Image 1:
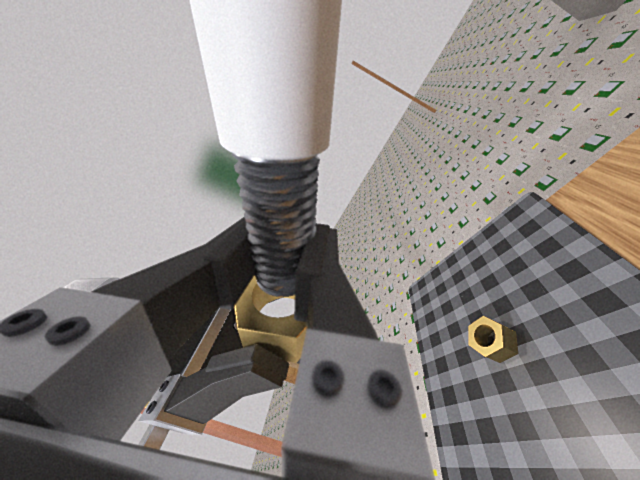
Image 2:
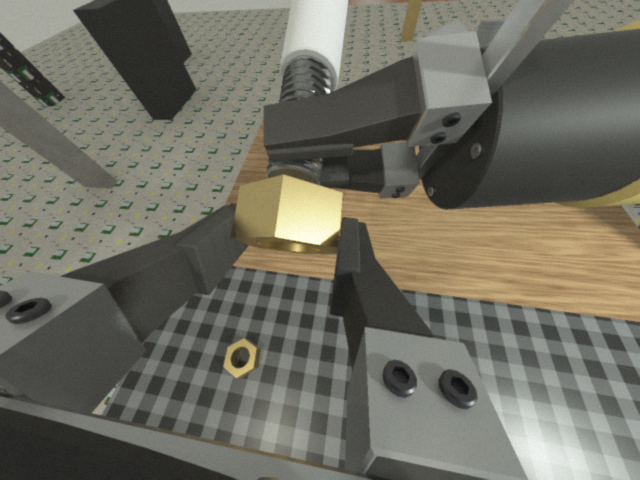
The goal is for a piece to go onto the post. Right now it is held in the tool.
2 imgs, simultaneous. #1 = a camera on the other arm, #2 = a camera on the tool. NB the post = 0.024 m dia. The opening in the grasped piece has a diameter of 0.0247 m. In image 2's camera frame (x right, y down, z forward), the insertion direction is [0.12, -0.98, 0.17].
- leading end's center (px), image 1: (281, 292)
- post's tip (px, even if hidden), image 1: (284, 275)
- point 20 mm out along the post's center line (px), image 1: (286, 303)
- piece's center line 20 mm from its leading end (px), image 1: (282, 318)
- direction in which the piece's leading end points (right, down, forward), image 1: [0.07, -0.79, -0.61]
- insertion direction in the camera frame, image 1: [0.07, -0.78, -0.62]
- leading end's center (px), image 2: (295, 199)
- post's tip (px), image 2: (293, 181)
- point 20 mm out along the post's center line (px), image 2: (286, 226)
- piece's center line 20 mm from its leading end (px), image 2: (289, 246)
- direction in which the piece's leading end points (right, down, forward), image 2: [0.10, -0.98, 0.17]
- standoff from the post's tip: 8.4 mm
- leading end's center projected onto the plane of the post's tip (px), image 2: (298, 180)
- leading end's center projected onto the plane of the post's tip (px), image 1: (280, 279)
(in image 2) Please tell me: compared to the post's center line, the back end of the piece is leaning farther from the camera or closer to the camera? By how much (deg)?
0 degrees
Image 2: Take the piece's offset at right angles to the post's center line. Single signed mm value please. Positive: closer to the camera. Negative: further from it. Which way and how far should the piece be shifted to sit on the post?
-1.9
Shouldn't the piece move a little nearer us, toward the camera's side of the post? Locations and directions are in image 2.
No
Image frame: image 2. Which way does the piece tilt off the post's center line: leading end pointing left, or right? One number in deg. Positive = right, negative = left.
-1
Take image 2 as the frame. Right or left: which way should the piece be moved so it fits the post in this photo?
left
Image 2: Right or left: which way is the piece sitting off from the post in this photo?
right
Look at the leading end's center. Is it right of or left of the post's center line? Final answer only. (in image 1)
left
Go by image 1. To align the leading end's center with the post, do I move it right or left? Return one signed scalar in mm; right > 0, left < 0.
2.1
